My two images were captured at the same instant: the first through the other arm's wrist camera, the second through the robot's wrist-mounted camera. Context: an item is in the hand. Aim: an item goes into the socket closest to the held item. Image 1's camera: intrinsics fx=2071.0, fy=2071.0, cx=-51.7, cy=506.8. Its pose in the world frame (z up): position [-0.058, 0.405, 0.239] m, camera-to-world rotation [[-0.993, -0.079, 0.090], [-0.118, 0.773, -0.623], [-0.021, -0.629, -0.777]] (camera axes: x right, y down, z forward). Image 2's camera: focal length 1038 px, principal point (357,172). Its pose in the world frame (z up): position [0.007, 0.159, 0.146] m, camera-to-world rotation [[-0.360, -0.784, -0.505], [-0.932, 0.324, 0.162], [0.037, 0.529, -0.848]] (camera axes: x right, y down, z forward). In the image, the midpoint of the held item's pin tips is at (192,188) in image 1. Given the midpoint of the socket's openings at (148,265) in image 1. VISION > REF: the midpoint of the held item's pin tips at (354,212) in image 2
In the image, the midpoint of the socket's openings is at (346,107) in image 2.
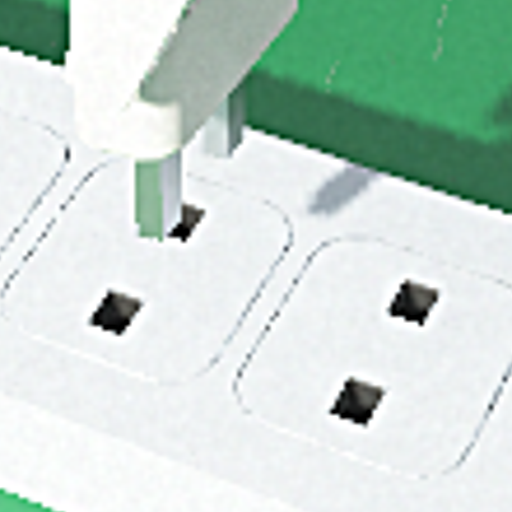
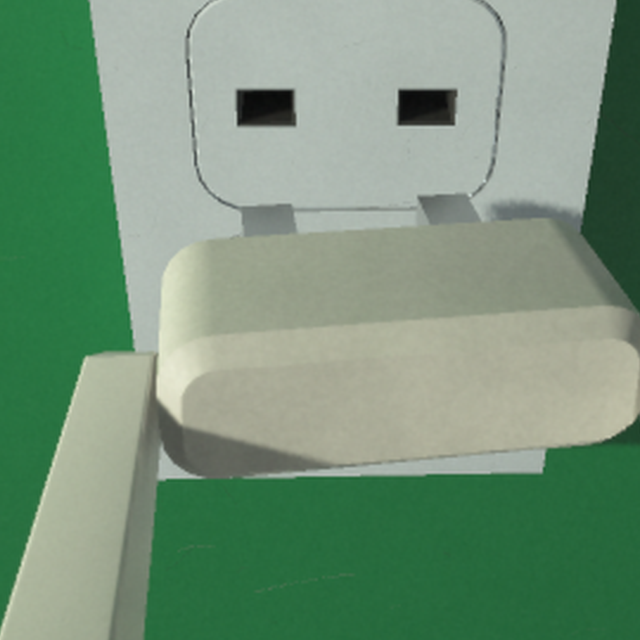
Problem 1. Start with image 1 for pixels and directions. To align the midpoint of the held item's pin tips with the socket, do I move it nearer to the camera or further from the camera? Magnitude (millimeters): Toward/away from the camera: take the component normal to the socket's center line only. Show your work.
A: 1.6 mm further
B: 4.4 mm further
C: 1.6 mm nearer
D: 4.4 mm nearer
Image 1: leading end at (192,188), socket at (148,265)
Image 2: leading end at (354,212), socket at (346,107)
Let g be the gap along the axis, d the offset away from image 1's camera, and s the offset to the right in image 1
s ≈ 5.4 mm
In image 1 it looks 11.2 mm out along the axis: 0.72 g + 0.7 d - 0.01 s = 11.2
In image 2 it looks 0.2 mm across the axis (right is positive): 0.95 d + 0.31 s = 0.2
Solving: g = 17.1 mm, d = -1.6 mm
=> A
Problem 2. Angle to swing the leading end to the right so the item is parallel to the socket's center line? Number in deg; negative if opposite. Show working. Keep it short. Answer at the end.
Leading end at (192,188)
20 mm back along its center line: (190,64)
If it were straight, that would be at (202,77)
The difference has a component of 13.3 px to the left
At about 7.45 px/mm, that's 13.3 / 7.45 = 1.8 mm
Its tail end leans asin(1.8 / 20) = 5° that way, so its leading end points to the right
=> -5
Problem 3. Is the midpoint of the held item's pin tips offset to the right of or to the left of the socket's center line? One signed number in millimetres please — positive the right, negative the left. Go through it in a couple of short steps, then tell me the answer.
Leading end at (192,188), socket at (148,265)
Gap along the axis ≈ 17.2 mm
Pushed straight in, it lands at (184,275)
Its miss has a component of 36.5 px to the right
Scale that way ≈ 6.75 px/mm
Offset = 36.5 / 6.75 = 5.4 mm
=> 5.4
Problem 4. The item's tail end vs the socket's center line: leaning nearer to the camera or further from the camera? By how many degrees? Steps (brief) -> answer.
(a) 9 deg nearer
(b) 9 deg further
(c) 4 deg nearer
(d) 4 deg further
If it were straight, the item would be seen about 48° from end-on
It's seen about 57° from end-on
Its tail end leans 57 - 48 = 9° further from the camera, so its leading end points nearer to the camera
=> b
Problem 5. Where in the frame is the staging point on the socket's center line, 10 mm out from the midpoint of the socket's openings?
(152,215)
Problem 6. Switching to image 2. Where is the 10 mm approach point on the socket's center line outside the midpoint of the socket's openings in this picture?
(348,144)
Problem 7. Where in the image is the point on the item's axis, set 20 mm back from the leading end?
(380,293)
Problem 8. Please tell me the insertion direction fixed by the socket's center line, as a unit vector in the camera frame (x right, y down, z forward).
[-0.04, -0.53, 0.85]
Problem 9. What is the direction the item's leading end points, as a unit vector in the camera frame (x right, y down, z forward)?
[-0.14, -0.40, 0.90]
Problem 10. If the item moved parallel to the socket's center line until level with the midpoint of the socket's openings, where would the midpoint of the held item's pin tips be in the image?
(350,143)
